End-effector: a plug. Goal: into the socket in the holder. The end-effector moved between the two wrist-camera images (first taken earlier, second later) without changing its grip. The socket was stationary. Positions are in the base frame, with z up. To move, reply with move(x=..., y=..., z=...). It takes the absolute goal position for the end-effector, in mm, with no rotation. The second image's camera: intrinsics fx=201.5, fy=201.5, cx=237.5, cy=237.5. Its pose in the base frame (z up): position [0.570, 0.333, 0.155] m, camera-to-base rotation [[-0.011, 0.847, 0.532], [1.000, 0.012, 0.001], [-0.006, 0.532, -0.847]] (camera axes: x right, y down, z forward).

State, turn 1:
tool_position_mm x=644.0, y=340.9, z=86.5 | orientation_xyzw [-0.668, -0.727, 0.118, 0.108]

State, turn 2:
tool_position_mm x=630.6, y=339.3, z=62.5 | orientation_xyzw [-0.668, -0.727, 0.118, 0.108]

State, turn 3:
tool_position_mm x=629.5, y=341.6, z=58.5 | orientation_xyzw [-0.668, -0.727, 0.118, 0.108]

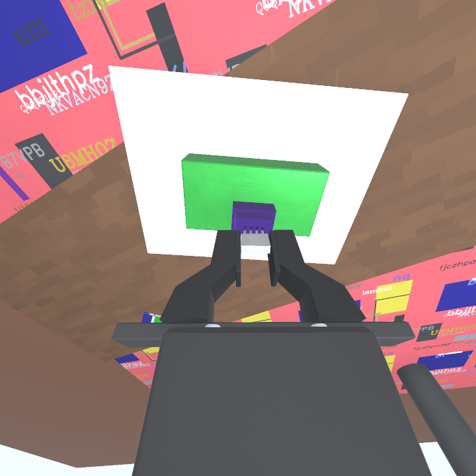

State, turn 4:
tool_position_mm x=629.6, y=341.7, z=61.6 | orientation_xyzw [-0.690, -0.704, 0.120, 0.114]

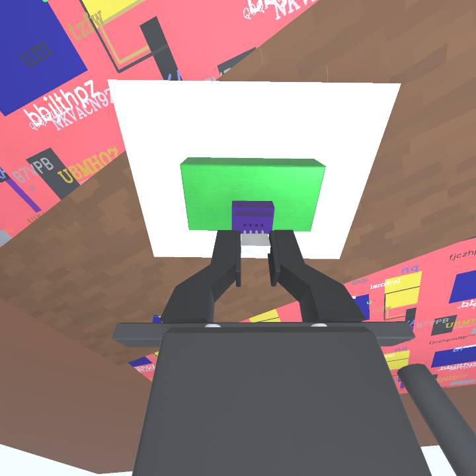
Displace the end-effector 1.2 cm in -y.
move(x=629.6, y=329.7, z=61.6)

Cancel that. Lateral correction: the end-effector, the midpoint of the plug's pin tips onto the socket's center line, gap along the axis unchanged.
move(x=627.3, y=341.7, z=61.6)

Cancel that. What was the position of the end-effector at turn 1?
x=644.0, y=340.9, z=86.5

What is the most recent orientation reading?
[-0.690, -0.704, 0.120, 0.114]
